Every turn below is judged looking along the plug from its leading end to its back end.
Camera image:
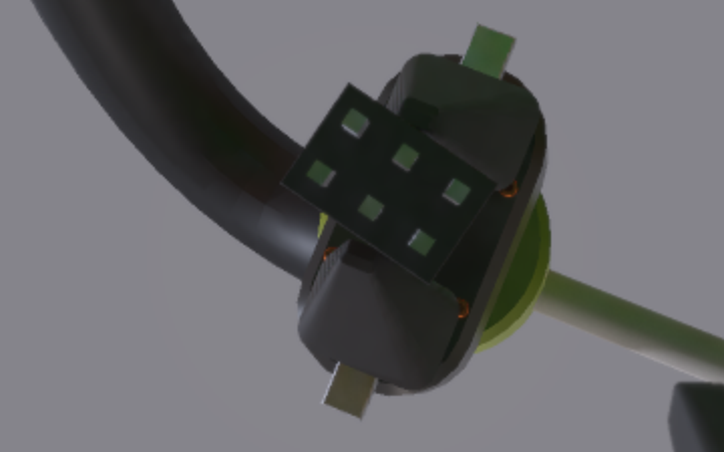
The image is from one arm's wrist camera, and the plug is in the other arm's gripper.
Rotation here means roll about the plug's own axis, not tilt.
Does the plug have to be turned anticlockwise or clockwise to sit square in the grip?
anticlockwise
